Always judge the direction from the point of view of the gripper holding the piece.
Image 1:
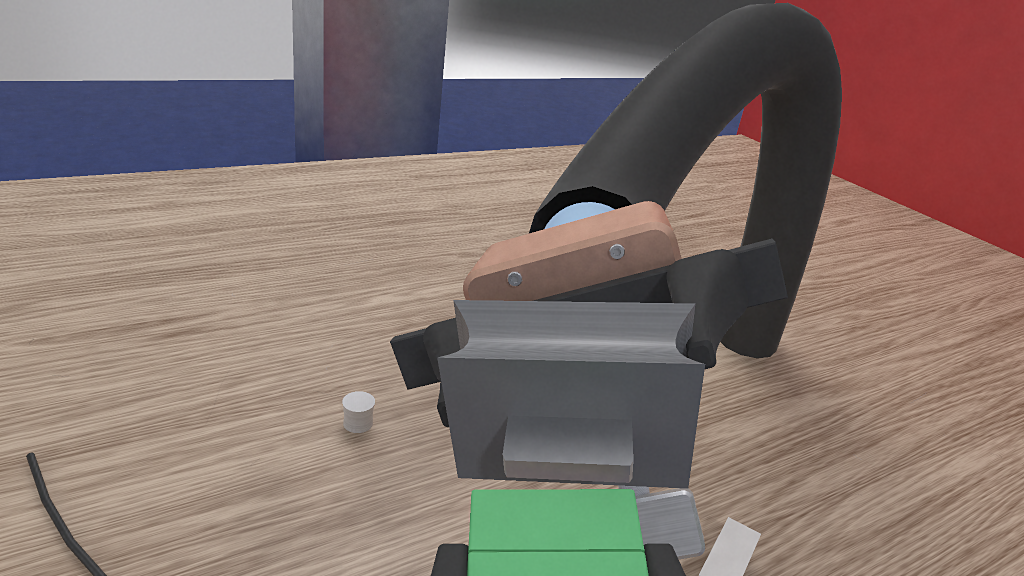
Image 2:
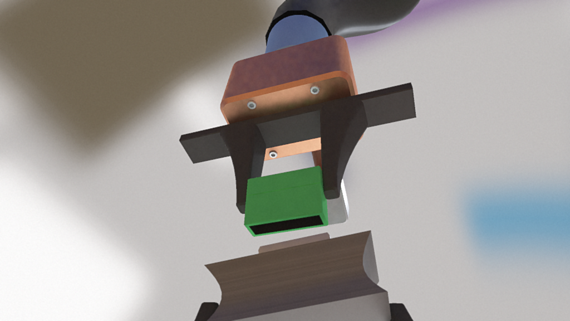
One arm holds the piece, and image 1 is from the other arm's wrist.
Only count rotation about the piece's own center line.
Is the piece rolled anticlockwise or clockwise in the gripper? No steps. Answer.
anticlockwise
